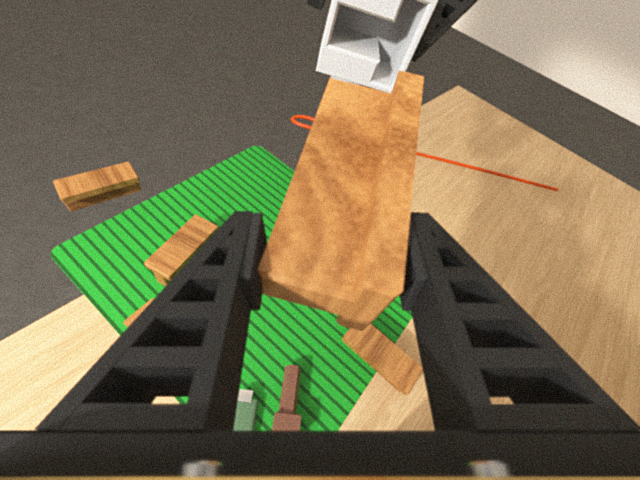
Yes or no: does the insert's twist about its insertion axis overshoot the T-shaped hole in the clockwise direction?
No
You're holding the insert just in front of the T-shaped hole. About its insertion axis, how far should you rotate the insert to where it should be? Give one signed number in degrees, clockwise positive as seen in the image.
+6°
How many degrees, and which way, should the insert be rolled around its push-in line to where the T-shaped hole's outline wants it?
6° clockwise.
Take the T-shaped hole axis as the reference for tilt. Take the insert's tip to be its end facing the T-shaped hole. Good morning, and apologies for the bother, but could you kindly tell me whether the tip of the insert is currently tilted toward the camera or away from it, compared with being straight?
Toward
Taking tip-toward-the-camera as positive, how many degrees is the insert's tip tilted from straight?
4 degrees
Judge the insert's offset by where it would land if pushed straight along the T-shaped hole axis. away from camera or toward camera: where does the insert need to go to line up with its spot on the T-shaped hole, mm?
toward camera, 12 mm
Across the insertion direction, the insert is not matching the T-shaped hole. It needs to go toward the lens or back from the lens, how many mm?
Toward the lens, 12 mm.
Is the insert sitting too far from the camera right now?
Yes
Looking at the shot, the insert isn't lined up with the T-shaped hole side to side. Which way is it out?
Left
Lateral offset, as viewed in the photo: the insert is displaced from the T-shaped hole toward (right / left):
Left
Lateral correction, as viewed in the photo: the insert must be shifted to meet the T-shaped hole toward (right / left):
Right
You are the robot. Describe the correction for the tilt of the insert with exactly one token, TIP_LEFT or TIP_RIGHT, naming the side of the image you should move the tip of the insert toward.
TIP_LEFT
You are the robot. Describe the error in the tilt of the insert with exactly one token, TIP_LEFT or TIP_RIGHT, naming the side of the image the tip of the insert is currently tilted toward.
TIP_RIGHT
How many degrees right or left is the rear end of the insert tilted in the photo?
9° left.
